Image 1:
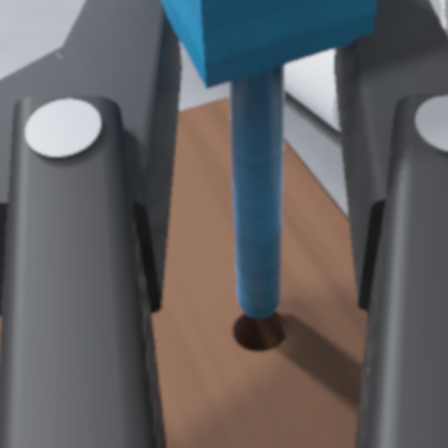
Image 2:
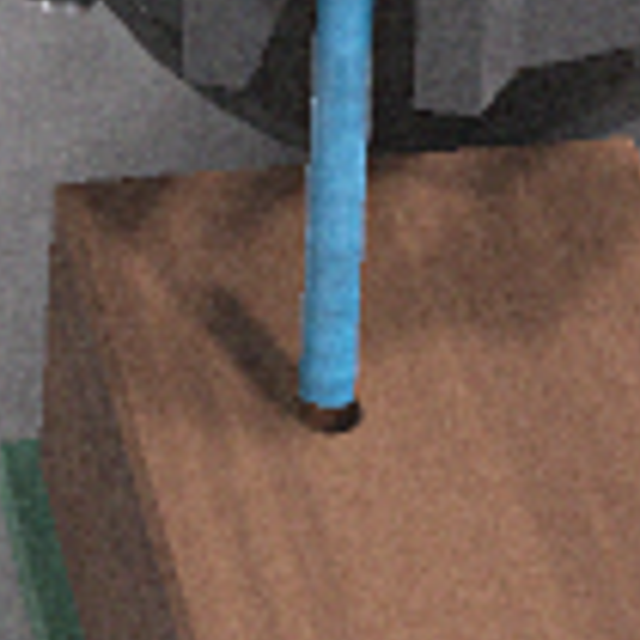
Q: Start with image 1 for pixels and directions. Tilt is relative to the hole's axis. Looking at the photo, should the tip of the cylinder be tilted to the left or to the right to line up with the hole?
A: To the right.

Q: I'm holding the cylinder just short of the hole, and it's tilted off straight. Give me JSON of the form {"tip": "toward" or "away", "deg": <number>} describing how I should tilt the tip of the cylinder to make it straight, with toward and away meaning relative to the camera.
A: {"tip": "toward", "deg": 14}

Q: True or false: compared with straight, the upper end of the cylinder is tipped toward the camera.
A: True

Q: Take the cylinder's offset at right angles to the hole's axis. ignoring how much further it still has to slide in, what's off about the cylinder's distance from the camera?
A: it's too far

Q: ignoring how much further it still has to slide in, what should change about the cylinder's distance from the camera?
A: make it closer

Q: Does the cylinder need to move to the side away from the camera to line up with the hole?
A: No
